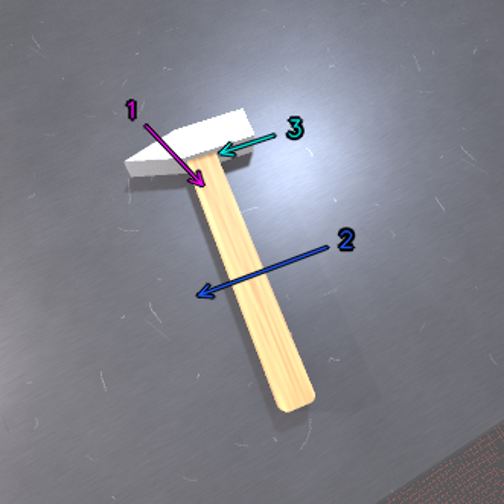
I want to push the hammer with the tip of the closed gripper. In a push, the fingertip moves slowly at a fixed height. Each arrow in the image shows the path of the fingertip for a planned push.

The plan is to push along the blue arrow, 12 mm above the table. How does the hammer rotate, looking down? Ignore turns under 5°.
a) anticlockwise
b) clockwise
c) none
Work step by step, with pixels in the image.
The push goes from (326, 247) to (199, 295).
In the image, it goes mostly left.
The center of mass is at (205, 158).
The push's line passes below the center of mass.
Pushing left, below the center of mass, turns it clockwise.
Answer: b
